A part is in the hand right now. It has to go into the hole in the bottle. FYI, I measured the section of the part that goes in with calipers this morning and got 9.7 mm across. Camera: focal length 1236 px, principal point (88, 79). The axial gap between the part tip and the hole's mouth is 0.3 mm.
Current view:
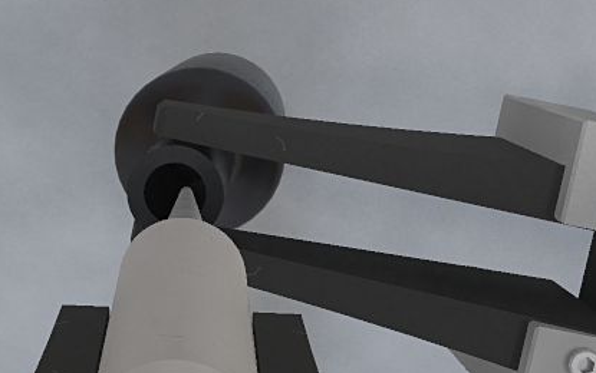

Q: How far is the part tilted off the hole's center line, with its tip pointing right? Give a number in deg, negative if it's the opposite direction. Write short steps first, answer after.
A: Tip at (186, 192)
50 mm back along its center line: (182, 290)
If it were straight, that would be at (155, 253)
The difference has a component of 26.8 px right
At about 7.9 px/mm, that's 26.8 / 7.9 = 3.4 mm
Its tail end leans asin(3.4 / 50) = 4° that way, so its tip points left
So: -4
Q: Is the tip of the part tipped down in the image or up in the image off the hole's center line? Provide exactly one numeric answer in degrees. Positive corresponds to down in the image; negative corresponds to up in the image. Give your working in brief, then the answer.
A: Tip at (186, 192)
50 mm back along its center line: (182, 290)
If it were straight, that would be at (155, 253)
The difference has a component of 36.4 px down in the image
At about 7.81 px/mm, that's 36.4 / 7.81 = 4.7 mm
Its tail end leans asin(4.7 / 50) = 5° that way, so its tip points up in the image
So: -5
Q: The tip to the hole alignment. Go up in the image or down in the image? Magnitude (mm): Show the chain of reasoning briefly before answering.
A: Tip at (186, 192), hole at (174, 193)
Gap along the axis ≈ 0.3 mm
Pushed straight in, it lands at (186, 192)
Its miss has a component of 1.3 px up in the image
Scale that way ≈ 5.95 px/mm
Offset = 1.3 / 5.95 = 0.2 mm
So: 0.2 mm down
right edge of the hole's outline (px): (206, 194)
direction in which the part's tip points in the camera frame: [0.09, -0.16, 0.98]
